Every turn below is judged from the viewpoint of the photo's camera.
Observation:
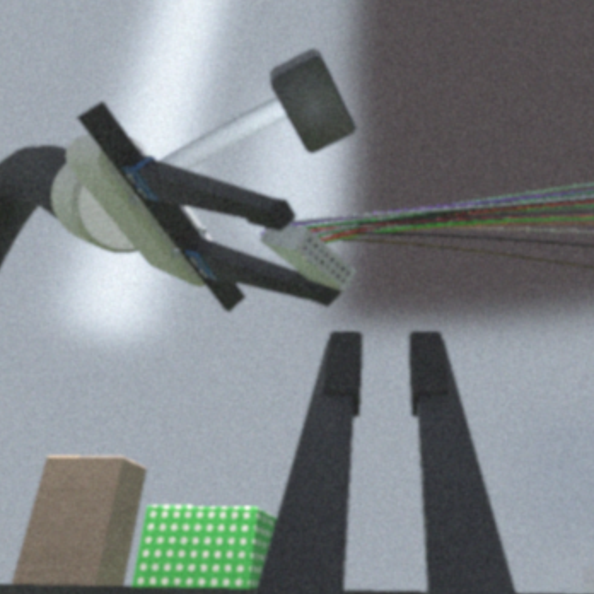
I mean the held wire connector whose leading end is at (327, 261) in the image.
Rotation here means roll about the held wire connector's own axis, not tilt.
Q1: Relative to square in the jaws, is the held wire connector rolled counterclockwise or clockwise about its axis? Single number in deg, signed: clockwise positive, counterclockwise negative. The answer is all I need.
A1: -17
